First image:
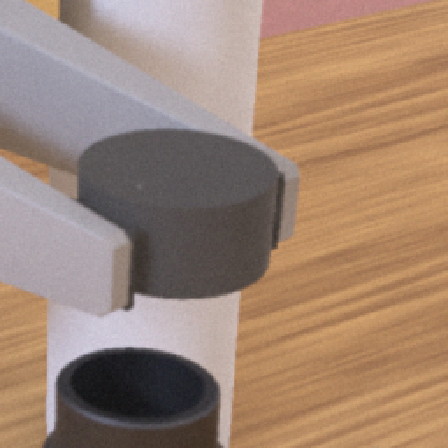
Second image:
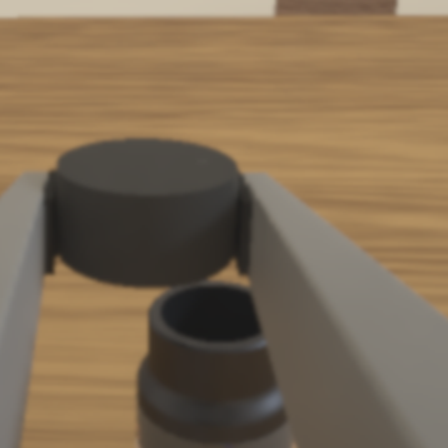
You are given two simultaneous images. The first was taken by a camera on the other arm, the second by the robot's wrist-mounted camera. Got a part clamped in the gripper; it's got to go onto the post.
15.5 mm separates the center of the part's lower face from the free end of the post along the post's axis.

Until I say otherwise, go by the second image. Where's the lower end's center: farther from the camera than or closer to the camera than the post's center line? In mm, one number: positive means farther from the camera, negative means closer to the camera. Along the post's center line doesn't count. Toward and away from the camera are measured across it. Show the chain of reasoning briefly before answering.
The second image: lower end at (145, 250), post at (216, 312)
The first image: lower end at (170, 254), post at (137, 383)
Let g be the gap along the axis, d the offset away from the second image's camera, and s the offset to the right in the second image
s ≈ -12.0 mm
In the second image it looks 9.4 mm out along the axis: 0.86 g + 0.51 d + 0.02 s = 9.4
In the first image it looks 20.0 mm out along the axis: 0.87 g - 0.37 d - 0.32 s = 20.0
Solving: g = 15.5 mm, d = -7.2 mm
Answer: -7.2
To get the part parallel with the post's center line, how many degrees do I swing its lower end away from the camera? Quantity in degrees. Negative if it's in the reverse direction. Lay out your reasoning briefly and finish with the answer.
If it were straight, the part would be seen about 63° from end-on
It's seen about 66° from end-on
Its tail end leans 66 - 63 = 3° farther from the camera, so its lower end points closer to the camera
Answer: 3
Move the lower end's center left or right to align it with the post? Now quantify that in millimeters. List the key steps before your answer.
Lower end at (145, 250), post at (216, 312)
Gap along the axis ≈ 15.5 mm
Pushed straight on, it lands at (146, 333)
Its miss has a component of 70.0 px left
Scale that way ≈ 5.84 px/mm
Offset = 70.0 / 5.84 = 12.0 mm
Answer: 12.0 mm right
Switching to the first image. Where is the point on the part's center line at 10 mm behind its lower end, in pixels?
(174, 195)
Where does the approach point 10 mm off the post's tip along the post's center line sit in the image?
(139, 324)
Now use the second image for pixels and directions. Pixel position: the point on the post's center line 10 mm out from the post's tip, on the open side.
(217, 261)
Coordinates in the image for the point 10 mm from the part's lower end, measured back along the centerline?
(146, 192)
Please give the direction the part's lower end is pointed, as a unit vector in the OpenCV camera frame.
[-0.01, 0.96, 0.27]
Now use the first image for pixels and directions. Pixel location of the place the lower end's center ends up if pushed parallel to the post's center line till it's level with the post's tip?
(166, 343)
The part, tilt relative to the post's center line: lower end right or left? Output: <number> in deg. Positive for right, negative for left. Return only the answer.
-1
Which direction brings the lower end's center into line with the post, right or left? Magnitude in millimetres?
4.1 mm left
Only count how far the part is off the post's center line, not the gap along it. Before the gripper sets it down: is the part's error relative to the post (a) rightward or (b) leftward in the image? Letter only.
a
